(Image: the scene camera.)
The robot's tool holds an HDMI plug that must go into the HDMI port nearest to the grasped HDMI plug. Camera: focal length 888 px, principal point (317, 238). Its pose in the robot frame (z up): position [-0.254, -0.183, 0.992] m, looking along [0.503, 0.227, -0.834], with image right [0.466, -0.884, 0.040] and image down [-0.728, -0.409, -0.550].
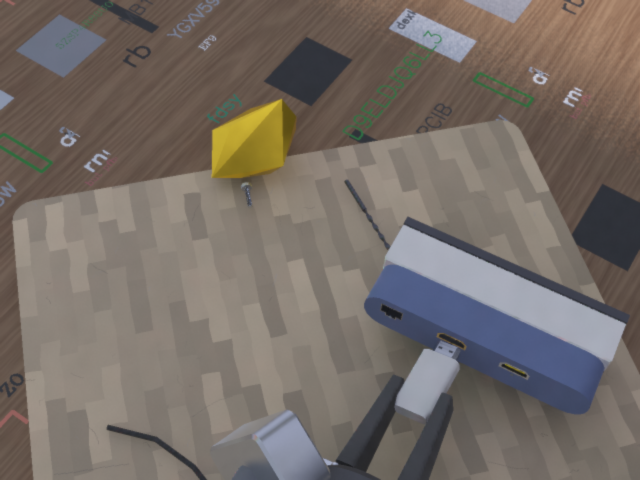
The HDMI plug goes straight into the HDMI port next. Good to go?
No. Tilt the HDMI plug's tail end 3° right, pivoting on its leading end. Turn it 13° clockwise, as seen from its tail end. Then guide it straight in.
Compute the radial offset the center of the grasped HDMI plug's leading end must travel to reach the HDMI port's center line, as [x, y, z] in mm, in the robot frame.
[0.0, 0.0, 0.3]
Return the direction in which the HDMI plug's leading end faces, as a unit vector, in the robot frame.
[1.00, -0.05, 0.00]
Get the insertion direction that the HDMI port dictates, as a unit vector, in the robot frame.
[1.00, 0.00, 0.00]
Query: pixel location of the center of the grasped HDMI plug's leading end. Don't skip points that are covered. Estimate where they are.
(449, 345)
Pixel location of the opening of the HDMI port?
(451, 340)
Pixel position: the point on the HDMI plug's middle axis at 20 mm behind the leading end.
(432, 374)
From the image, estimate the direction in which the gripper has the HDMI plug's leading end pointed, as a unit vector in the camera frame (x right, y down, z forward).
[0.51, -0.71, 0.49]
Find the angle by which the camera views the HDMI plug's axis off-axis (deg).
62
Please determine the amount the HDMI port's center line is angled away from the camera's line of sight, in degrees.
61
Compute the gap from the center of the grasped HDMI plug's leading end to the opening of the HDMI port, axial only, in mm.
3.5
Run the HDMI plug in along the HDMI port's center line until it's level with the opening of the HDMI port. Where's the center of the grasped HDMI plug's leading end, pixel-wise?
(451, 340)
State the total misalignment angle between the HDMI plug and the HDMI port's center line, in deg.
3
